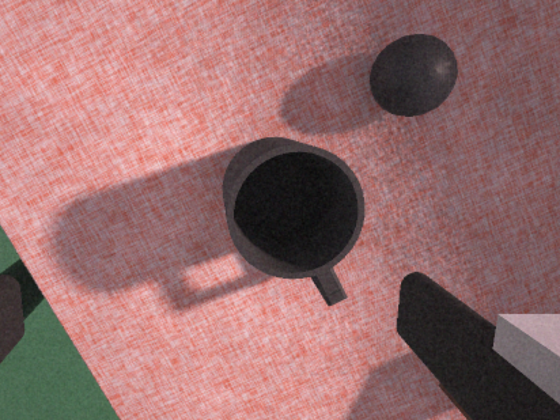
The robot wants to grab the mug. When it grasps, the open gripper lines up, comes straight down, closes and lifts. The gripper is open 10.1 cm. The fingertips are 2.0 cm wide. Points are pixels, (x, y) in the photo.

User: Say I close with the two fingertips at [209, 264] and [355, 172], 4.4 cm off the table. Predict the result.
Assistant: It's held firmly, and lifts cleanly.
